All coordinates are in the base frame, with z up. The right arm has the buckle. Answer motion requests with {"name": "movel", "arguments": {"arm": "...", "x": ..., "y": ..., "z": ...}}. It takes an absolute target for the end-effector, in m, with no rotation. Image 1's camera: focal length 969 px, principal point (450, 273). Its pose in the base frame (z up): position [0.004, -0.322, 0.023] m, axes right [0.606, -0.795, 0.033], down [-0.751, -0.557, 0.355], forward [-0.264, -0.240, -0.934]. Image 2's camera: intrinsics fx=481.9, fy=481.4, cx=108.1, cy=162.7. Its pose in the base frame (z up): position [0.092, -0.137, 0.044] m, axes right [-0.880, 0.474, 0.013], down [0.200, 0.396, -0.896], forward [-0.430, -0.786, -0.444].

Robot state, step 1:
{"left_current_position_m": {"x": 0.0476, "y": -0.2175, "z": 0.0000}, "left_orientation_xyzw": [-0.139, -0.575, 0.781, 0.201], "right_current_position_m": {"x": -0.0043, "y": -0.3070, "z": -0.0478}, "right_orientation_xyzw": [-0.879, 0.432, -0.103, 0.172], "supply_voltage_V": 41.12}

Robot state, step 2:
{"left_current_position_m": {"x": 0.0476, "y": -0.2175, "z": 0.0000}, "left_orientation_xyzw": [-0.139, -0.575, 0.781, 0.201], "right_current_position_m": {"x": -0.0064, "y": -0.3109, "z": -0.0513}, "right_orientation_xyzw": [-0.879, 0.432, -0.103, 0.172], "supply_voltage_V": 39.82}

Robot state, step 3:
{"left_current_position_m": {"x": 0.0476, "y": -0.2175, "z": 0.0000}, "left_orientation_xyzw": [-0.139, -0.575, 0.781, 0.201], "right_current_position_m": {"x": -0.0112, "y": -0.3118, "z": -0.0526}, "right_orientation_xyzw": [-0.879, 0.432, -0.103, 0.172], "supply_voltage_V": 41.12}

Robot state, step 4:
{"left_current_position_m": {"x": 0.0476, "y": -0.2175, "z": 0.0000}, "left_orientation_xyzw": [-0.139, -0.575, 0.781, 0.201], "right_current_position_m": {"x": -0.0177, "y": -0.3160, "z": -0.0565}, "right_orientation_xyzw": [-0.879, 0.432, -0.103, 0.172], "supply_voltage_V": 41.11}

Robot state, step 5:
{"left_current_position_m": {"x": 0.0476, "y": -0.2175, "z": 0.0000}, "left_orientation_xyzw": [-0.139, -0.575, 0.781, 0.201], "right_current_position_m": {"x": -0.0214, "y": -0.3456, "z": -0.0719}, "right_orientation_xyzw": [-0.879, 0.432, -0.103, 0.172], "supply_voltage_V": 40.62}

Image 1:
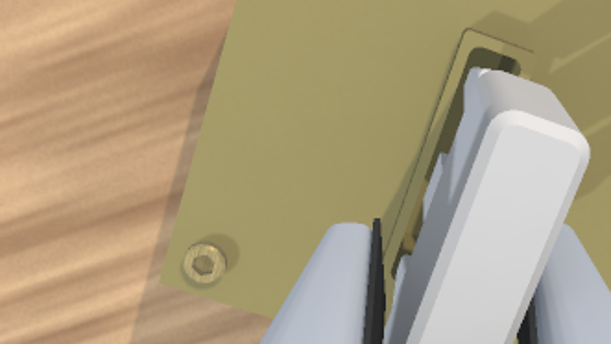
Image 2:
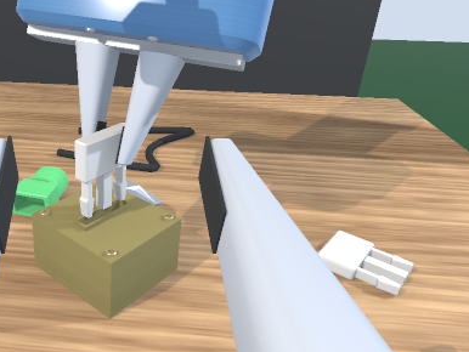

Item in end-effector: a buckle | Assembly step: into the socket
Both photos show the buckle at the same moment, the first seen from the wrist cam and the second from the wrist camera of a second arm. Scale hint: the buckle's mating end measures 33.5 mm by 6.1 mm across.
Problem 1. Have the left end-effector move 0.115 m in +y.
{"name": "movel", "arguments": {"arm": "left", "x": 0.0476, "y": -0.1025, "z": 0.0000}}
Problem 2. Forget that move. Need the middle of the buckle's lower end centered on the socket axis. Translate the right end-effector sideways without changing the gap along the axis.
{"name": "movel", "arguments": {"arm": "right", "x": -0.0213, "y": -0.3456, "z": -0.0719}}
